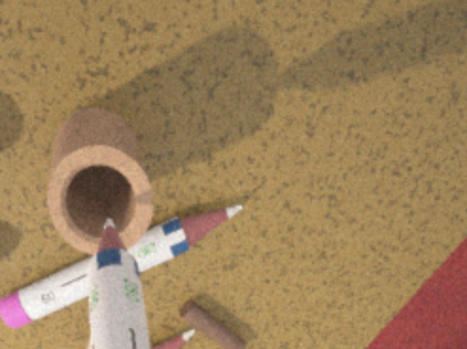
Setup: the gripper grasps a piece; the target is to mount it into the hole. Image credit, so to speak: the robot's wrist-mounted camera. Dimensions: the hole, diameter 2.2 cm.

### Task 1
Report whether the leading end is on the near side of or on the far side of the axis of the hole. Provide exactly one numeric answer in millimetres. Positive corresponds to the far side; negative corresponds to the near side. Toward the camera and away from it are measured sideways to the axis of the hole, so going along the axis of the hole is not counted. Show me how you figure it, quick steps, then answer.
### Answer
Leading end at (108, 220), hole at (101, 204)
Gap along the axis ≈ 6.3 mm
Pushed straight in, it lands at (108, 213)
Its miss has a component of 8.6 px to the far side
Scale that way ≈ 3.32 px/mm
Offset = 8.6 / 3.32 = 2.6 mm
Answer: 2.6
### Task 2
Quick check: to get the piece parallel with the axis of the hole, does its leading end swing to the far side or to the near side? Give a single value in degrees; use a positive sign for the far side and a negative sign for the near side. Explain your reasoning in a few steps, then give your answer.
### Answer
If it were straight, the piece would be seen about 20° from end-on
It's seen about 30° from end-on
Its tail end leans 30 - 20 = 10° to the far side, so its leading end points to the near side
Answer: 10
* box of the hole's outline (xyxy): [65, 166, 136, 239]
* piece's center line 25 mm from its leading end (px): (113, 269)
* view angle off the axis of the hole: 19 degrees
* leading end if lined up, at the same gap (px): (101, 212)
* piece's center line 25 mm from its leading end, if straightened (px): (112, 255)
